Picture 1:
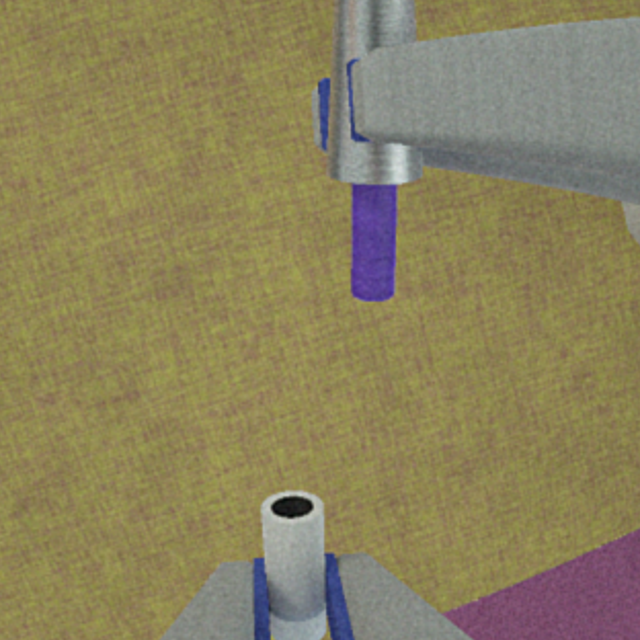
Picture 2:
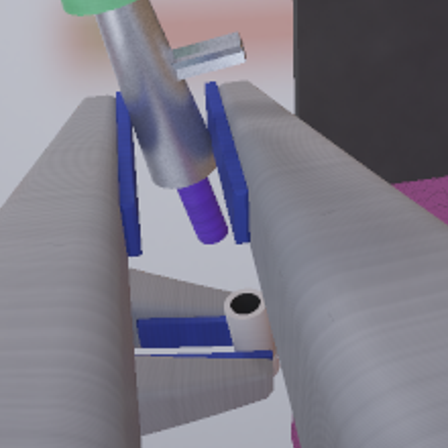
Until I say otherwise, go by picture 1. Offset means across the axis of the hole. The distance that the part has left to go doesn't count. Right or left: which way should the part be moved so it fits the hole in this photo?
left
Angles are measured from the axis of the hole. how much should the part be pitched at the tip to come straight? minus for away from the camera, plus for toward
+7°
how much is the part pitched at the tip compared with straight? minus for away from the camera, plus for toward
-7°
